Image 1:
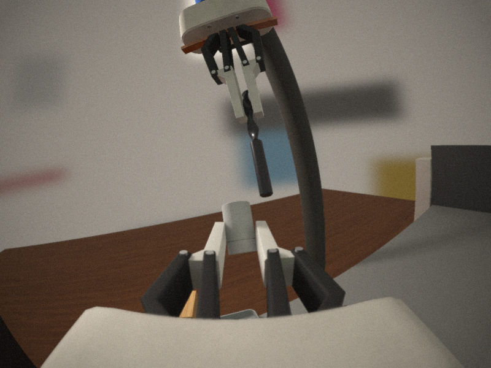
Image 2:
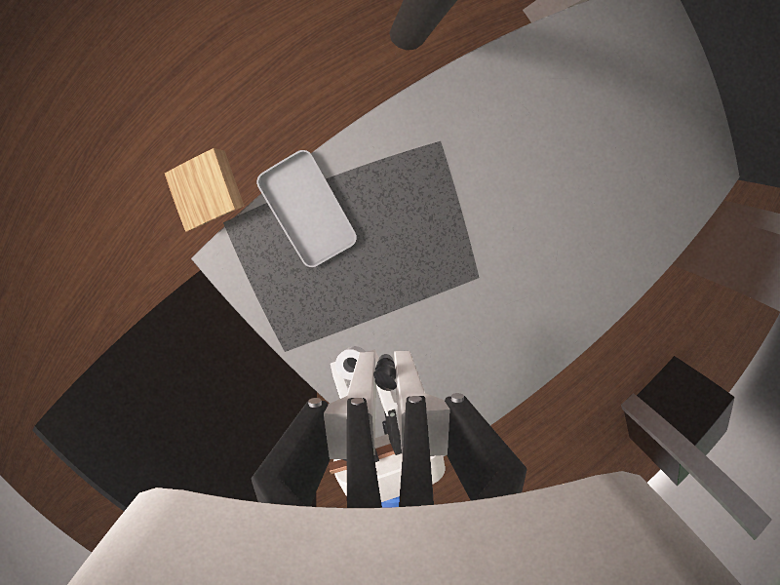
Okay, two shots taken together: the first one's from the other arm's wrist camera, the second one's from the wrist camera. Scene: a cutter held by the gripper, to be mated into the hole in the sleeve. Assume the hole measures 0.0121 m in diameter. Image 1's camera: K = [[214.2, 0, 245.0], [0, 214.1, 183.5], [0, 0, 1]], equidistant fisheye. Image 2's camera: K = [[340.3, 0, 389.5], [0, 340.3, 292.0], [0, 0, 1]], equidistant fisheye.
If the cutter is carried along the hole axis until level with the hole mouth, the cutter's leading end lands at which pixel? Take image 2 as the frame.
(385, 361)

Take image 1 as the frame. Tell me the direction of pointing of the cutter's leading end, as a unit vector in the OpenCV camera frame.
[0.15, 0.92, -0.35]

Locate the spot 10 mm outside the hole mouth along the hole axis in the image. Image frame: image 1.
(234, 193)

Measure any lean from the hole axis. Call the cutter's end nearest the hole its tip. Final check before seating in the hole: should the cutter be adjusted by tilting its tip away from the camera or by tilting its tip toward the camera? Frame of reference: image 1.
It should be adjusted by tilting its tip 2° away from the camera.

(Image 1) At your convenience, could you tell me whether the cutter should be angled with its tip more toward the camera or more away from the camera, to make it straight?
Away

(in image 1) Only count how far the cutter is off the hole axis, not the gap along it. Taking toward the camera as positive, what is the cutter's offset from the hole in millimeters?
3.1 mm

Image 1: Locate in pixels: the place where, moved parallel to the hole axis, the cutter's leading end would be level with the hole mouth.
(267, 198)

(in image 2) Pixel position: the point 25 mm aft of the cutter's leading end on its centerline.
(385, 363)

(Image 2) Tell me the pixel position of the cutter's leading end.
(385, 361)

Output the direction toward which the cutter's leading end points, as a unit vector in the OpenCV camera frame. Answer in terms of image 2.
[-0.01, 0.14, 0.99]

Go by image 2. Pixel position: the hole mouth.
(350, 364)

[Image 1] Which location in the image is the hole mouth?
(235, 204)

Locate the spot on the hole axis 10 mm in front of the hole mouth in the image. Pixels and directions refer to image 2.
(349, 366)

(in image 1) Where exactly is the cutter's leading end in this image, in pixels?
(266, 195)

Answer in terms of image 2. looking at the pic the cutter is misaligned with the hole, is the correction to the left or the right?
to the left

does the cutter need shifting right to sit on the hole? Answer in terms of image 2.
no

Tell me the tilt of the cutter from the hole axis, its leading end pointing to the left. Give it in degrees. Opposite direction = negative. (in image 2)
-1
